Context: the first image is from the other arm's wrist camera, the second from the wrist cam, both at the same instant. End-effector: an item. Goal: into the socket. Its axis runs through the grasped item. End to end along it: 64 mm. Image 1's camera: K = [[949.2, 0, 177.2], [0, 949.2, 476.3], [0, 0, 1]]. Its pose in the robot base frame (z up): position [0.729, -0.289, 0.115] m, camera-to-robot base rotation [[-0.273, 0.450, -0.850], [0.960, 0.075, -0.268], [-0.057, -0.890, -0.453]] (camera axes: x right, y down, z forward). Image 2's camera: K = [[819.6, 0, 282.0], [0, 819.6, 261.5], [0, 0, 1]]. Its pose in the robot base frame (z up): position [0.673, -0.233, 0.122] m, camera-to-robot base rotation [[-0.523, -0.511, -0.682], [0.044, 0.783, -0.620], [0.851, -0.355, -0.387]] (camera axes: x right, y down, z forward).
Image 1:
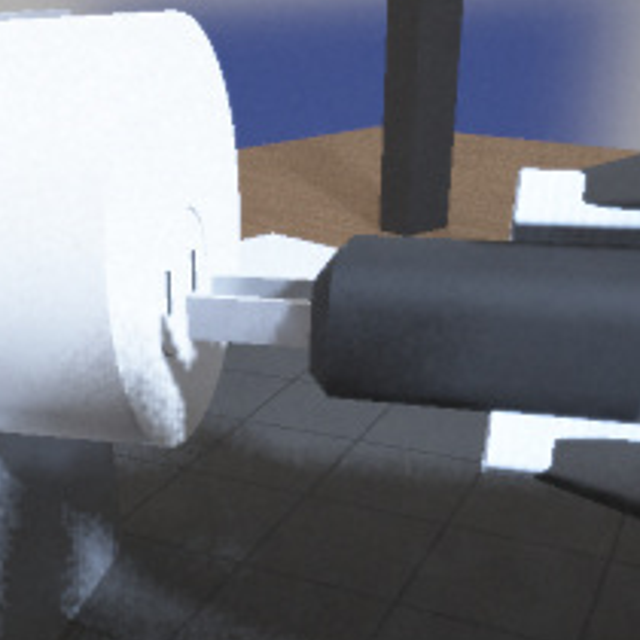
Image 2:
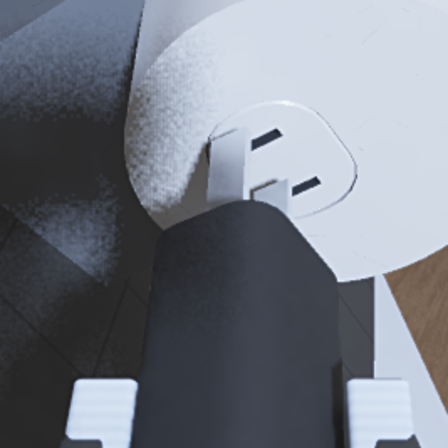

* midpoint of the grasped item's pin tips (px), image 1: (198, 304)
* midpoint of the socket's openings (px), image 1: (181, 281)
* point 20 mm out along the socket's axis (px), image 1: (307, 286)
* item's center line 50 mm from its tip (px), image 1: (551, 328)
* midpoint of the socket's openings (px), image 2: (282, 164)
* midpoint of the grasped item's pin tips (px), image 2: (252, 161)
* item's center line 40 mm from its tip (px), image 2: (245, 378)
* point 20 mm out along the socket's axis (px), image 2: (285, 254)
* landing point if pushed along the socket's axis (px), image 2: (252, 141)
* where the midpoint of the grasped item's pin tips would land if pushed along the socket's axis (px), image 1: (167, 303)
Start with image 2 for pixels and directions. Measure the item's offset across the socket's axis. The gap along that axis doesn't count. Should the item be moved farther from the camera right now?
Yes
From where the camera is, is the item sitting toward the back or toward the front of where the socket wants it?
front
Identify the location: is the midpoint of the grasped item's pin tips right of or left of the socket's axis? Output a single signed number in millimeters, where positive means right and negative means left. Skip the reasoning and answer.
-4.9
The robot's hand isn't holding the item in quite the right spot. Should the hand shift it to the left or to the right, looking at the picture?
It should shift it to the right.
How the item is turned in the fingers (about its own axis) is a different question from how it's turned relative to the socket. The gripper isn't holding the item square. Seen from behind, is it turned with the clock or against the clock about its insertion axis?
It's turned against the clock.
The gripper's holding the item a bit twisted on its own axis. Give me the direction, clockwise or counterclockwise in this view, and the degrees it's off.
Counterclockwise, 30°
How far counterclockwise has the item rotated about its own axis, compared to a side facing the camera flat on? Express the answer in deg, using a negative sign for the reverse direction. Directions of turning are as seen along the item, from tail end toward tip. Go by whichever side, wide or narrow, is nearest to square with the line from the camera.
33
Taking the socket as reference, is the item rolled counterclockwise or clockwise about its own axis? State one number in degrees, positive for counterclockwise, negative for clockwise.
-2
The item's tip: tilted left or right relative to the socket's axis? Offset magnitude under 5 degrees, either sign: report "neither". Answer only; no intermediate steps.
neither
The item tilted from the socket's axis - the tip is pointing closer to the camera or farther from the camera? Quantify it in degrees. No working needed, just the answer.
closer, 1 degree
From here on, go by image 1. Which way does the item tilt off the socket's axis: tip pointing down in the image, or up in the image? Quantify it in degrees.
up, 1 degree
